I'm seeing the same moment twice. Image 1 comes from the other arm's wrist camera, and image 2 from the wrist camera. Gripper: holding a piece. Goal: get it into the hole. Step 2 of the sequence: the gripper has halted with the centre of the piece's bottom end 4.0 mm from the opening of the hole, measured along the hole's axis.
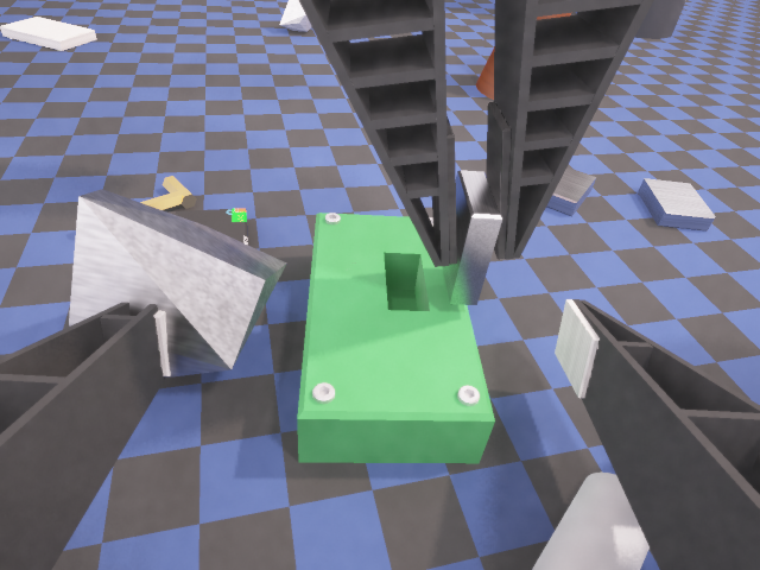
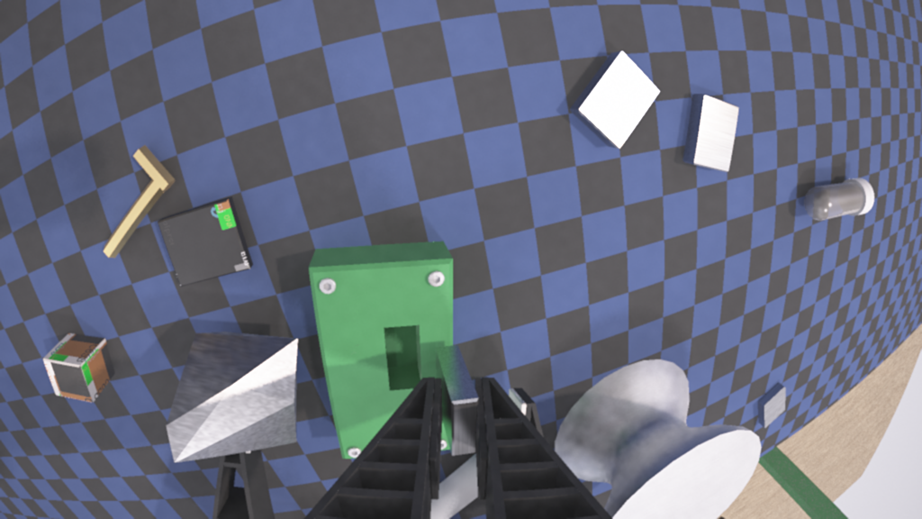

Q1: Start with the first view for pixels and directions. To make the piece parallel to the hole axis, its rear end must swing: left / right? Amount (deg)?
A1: left, 0.7°

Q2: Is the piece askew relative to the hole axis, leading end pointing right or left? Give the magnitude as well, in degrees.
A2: left, 0.7°
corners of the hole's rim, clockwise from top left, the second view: (383, 327), (419, 324), (422, 387), (389, 390)
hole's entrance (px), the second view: (403, 359)
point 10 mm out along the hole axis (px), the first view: (409, 252)

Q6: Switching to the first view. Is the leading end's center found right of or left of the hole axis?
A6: right

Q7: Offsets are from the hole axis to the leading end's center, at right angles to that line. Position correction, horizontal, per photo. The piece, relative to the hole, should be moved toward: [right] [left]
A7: Left
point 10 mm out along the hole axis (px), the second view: (406, 376)
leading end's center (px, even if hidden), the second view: (446, 371)
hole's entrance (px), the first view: (405, 280)

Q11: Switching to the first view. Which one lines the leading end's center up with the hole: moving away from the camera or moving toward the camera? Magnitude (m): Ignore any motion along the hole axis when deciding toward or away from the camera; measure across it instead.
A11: away, 0.001 m
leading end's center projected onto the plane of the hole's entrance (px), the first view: (454, 290)
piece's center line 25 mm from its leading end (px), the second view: (462, 421)
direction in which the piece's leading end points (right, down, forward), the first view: [-0.10, 0.76, 0.65]
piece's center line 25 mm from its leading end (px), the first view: (475, 204)
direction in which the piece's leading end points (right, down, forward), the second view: [-0.20, -0.34, 0.92]
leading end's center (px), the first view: (456, 280)
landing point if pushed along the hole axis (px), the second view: (444, 365)
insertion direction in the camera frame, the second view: [-0.19, -0.34, 0.92]

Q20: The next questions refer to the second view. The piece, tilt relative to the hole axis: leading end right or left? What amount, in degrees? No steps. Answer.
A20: left, 0.5°
